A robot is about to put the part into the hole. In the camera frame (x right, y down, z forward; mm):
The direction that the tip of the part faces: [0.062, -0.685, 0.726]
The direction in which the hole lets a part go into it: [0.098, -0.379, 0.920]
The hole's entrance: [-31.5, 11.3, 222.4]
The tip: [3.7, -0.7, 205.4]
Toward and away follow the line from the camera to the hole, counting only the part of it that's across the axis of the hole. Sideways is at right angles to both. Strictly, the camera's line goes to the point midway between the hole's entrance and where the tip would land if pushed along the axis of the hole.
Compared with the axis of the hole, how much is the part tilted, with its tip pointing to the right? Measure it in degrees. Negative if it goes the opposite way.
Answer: -8.9
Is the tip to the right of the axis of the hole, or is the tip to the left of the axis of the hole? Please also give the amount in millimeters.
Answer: Right, 27.5 mm
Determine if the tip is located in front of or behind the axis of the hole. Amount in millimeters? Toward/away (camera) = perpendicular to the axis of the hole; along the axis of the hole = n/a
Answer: In front, 29.2 mm
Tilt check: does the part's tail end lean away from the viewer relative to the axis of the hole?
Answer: Yes
